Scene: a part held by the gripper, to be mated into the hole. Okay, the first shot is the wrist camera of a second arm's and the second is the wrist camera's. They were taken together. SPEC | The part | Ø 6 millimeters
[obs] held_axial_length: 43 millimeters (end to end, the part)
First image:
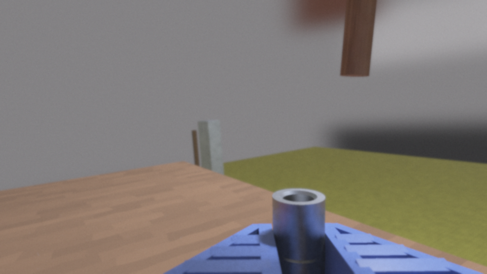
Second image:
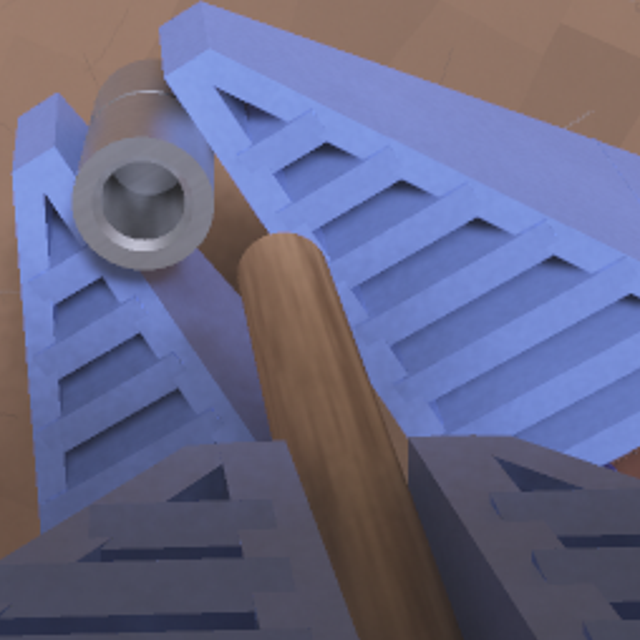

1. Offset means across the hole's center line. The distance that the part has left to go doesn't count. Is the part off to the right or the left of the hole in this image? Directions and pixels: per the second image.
The right
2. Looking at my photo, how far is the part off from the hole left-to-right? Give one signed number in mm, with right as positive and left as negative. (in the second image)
+10 mm
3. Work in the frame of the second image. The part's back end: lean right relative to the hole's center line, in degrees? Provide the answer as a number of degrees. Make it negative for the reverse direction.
4
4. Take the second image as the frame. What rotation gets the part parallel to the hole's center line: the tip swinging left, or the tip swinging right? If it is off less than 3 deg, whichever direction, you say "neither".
right
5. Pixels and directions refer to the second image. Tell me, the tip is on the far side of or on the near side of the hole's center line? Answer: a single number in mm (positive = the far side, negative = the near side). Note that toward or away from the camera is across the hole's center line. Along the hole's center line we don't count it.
-6
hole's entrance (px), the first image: (298, 195)
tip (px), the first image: (354, 75)
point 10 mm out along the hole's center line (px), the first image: (298, 153)
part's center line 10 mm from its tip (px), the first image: (358, 27)
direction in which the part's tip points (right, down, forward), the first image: [-0.04, 0.99, 0.15]
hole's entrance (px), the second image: (142, 204)
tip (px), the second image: (282, 274)
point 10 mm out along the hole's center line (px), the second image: (136, 251)
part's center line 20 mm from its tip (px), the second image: (328, 431)
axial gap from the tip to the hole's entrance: 27 mm
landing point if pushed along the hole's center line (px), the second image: (269, 138)
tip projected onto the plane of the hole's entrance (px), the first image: (352, 196)
